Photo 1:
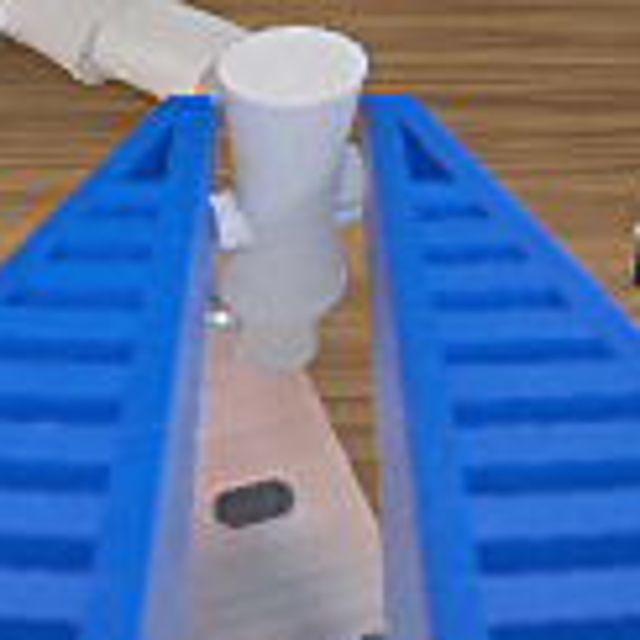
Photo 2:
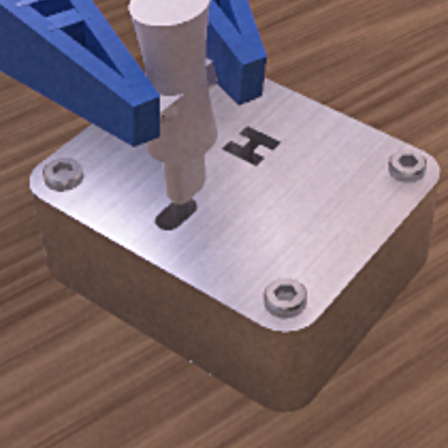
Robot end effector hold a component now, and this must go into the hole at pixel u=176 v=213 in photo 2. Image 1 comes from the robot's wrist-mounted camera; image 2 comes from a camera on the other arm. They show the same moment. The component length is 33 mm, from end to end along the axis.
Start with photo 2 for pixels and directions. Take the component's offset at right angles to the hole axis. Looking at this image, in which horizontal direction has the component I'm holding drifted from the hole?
To the right.

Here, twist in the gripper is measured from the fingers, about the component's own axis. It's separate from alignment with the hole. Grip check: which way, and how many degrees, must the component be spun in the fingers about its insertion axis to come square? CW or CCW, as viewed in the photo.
CW 19°

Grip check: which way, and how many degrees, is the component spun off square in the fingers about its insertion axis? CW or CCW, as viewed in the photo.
CCW 19°

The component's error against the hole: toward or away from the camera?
Toward

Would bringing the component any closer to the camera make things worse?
Yes

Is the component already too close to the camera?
Yes
